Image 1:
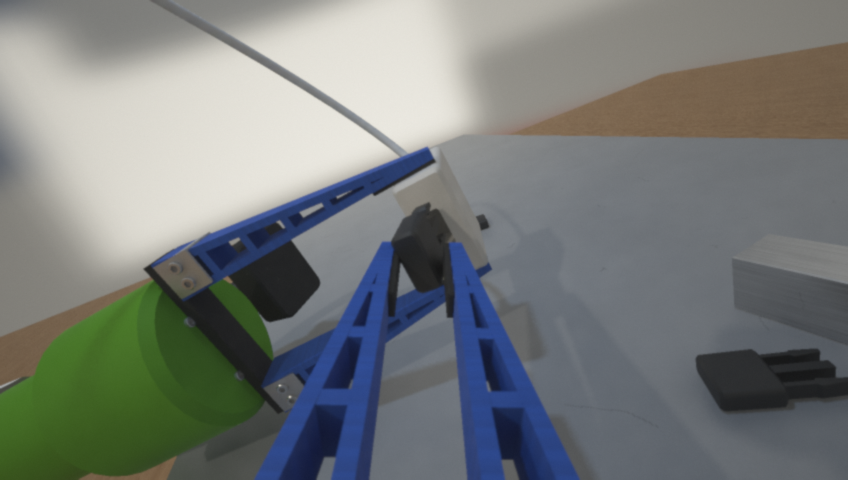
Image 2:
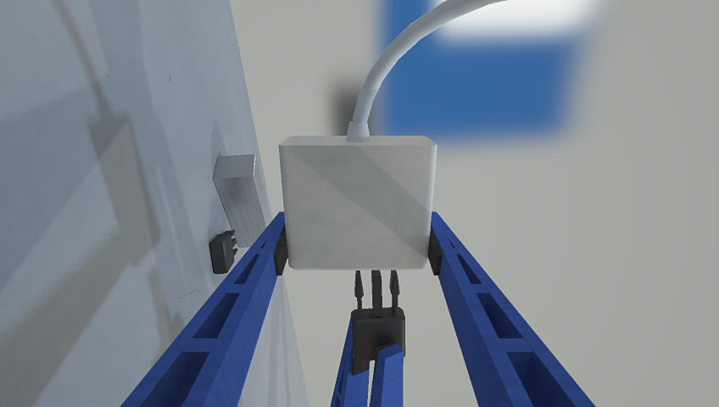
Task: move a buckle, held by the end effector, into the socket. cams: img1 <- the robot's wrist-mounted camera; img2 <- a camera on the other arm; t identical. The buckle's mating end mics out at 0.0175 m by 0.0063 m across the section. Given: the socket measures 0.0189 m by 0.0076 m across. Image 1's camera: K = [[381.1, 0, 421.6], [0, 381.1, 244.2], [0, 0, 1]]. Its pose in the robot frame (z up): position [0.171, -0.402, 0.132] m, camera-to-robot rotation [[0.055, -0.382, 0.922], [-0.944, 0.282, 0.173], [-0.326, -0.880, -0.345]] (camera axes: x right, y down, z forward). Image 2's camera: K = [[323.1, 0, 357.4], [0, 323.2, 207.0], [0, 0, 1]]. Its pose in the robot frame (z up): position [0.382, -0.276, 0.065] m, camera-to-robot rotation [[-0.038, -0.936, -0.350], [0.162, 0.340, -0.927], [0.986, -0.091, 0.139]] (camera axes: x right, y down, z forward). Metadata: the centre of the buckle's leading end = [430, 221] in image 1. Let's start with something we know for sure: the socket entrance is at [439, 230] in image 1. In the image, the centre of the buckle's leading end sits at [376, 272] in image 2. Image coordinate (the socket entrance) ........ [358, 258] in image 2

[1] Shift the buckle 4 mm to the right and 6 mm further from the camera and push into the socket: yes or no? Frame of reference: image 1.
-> No. Swing the buckle's rear end 6 deg to the right, pivoting on its leading end. Turn it 2 deg anticlockwise, as seen from its rear end. Then make that move, and guide it straight in.
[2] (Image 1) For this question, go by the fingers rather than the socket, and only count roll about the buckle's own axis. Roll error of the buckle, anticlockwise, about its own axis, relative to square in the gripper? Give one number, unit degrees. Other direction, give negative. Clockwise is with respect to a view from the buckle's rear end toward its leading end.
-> 27
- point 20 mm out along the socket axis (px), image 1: [439, 250]
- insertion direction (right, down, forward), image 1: [0.04, -0.42, 0.91]
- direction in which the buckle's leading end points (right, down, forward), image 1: [0.14, -0.42, 0.90]
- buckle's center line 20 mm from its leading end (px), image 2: [377, 318]
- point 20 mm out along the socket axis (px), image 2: [358, 302]
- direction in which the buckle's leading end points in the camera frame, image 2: [-0.04, -0.97, -0.26]
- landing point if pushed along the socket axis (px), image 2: [376, 259]
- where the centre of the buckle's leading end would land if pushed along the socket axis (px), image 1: [431, 216]
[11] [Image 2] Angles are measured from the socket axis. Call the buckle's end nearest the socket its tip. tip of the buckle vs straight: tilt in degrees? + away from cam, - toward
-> +5°
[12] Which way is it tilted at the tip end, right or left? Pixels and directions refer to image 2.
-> left
